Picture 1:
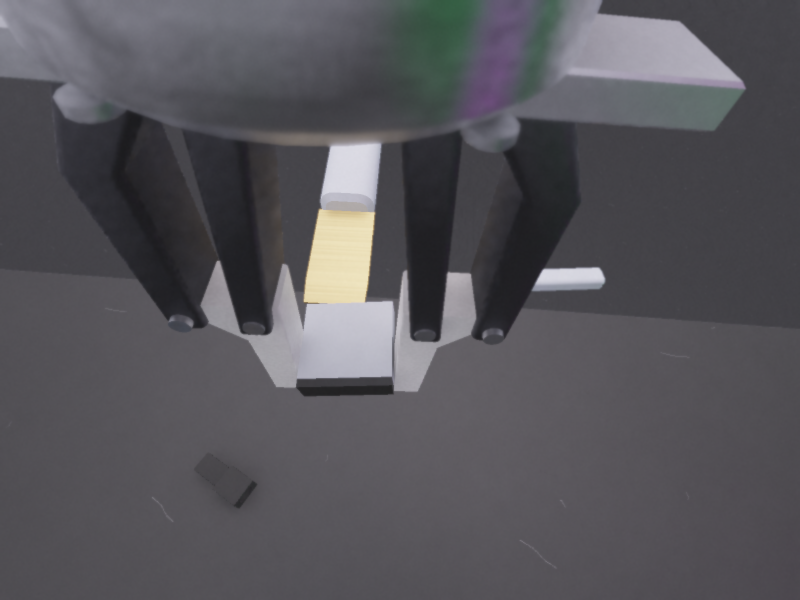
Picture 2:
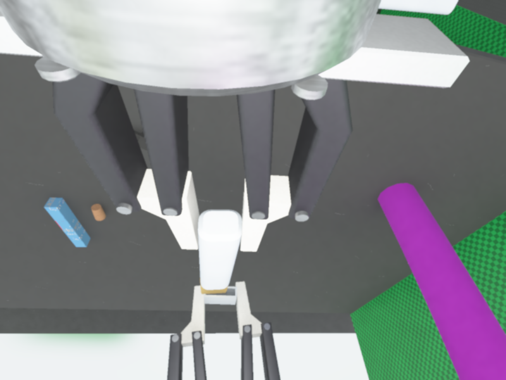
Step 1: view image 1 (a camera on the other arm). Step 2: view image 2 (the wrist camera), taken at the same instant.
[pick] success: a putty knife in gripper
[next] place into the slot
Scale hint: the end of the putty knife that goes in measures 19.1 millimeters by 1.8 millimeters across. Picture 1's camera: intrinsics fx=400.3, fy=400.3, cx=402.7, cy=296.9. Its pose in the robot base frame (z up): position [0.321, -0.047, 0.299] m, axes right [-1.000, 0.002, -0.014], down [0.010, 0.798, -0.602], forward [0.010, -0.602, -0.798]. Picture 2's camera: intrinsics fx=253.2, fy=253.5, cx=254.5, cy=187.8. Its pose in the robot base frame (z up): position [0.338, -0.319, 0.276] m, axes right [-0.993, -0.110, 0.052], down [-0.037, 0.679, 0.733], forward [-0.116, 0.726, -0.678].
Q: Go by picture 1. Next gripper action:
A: Tilt the putty knife's back end 2 degrees left, pivoting on its tip. Twist it 5 degrees clockwise, as seen from its back end. Move the putty knife 5.5 mm right. Then slide it straight in.
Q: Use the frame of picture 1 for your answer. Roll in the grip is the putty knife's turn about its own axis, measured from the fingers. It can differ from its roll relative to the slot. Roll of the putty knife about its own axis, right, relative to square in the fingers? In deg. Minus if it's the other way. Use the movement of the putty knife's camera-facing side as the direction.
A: 5
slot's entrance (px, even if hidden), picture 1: (351, 309)
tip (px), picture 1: (334, 304)
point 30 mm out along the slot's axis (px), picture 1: (357, 233)
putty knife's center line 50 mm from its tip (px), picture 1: (351, 185)
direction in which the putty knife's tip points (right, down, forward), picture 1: [-0.04, 0.86, -0.50]
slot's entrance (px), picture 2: (220, 291)
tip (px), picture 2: (213, 292)
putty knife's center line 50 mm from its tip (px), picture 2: (215, 271)
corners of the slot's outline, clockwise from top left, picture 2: (206, 287), (235, 288), (235, 295), (205, 294)
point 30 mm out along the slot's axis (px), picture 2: (220, 279)
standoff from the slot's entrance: 1.2 mm
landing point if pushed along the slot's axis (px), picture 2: (213, 293)
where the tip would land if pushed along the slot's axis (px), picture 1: (333, 307)
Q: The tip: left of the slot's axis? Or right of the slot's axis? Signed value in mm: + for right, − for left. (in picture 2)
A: -5.3
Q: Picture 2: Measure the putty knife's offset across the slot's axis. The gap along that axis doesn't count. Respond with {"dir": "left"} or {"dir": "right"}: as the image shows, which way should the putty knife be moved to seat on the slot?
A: {"dir": "right"}
